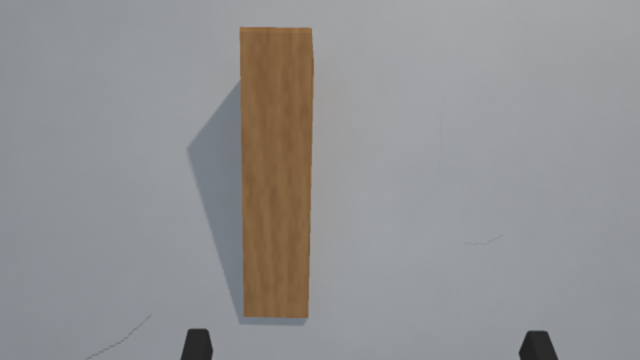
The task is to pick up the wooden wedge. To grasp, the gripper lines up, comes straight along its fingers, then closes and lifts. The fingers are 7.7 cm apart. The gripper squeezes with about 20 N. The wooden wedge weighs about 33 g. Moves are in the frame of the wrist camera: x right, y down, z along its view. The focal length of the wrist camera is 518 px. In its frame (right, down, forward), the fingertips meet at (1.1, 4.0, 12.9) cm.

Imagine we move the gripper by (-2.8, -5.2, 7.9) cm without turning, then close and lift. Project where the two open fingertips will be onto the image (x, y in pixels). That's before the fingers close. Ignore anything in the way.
(181, 148) and (373, 148)

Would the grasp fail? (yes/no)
no
